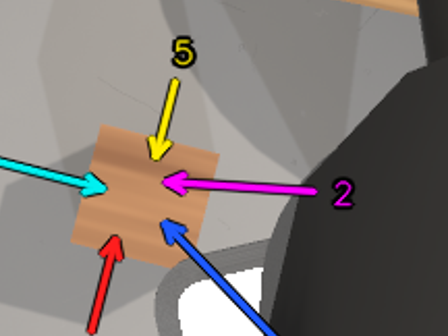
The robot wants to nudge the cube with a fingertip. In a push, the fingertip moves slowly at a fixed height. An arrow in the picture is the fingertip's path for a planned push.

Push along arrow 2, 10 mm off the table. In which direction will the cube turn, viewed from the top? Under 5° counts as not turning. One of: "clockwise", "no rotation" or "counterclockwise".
counterclockwise

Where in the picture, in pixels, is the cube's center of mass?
[147, 200]

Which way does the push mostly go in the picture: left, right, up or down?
left

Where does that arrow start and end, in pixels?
From [314, 191] to [167, 182]
